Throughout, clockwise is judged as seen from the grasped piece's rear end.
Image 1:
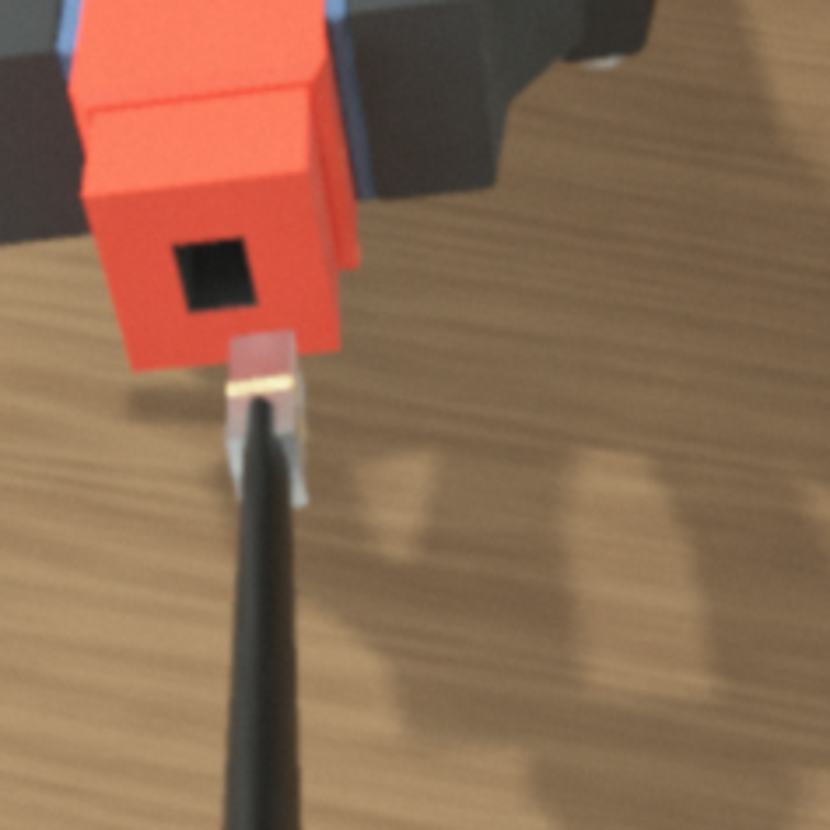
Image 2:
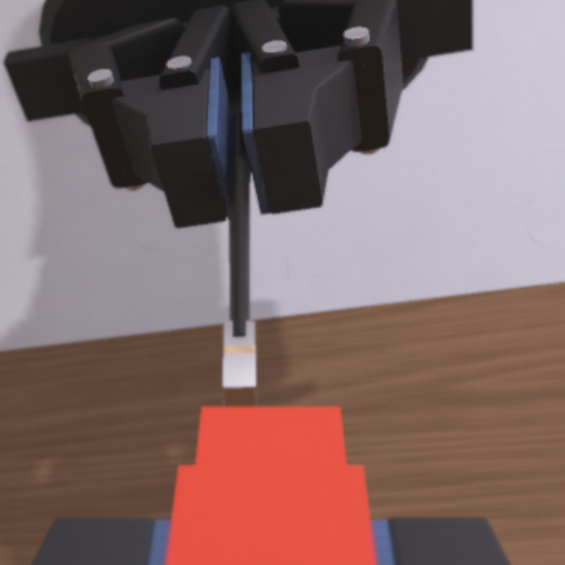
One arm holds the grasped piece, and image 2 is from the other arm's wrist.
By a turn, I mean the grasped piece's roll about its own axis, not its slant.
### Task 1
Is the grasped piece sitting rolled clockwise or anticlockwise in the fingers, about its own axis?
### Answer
Anticlockwise

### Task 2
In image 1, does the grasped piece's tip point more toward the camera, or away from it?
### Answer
Away

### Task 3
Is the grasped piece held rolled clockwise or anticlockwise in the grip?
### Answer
Anticlockwise
